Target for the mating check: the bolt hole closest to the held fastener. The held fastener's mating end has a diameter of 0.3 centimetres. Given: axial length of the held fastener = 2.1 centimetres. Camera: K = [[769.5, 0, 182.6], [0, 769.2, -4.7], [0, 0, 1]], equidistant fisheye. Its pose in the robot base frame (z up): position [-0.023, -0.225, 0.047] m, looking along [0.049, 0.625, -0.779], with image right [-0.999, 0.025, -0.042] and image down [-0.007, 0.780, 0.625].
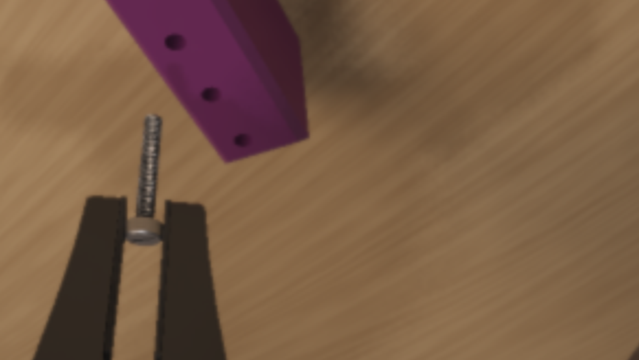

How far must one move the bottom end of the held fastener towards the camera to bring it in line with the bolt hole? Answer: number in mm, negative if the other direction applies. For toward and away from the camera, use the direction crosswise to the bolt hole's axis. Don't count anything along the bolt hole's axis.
1
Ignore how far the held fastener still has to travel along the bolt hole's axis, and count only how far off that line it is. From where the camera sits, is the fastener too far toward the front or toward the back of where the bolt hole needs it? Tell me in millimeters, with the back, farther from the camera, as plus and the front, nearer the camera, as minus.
+1 mm
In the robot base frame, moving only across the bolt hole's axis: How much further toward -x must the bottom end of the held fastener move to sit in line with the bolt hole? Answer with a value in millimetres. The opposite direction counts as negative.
3
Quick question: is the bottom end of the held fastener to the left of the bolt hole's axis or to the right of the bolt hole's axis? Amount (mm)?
left, 3 mm
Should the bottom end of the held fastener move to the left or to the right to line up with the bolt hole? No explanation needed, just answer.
right
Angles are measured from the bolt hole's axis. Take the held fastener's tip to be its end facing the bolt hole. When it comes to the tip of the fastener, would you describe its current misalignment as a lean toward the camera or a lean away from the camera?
Toward
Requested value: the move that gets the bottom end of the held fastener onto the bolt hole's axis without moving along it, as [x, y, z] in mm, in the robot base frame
[-2.6, -0.8, 0.0]
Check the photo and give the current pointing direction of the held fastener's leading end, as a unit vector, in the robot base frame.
[-0.02, -0.19, -0.98]
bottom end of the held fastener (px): (153, 118)
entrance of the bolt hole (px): (175, 42)
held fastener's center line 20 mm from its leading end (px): (143, 235)
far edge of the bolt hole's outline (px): (174, 50)
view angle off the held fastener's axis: 59°
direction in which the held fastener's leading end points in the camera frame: [0.06, -0.76, 0.65]
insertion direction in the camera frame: [0.04, -0.63, 0.78]
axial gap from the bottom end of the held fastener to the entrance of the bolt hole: 17 mm
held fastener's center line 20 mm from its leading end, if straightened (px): (143, 223)
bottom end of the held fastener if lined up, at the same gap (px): (170, 115)
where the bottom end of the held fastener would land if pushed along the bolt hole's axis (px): (160, 45)
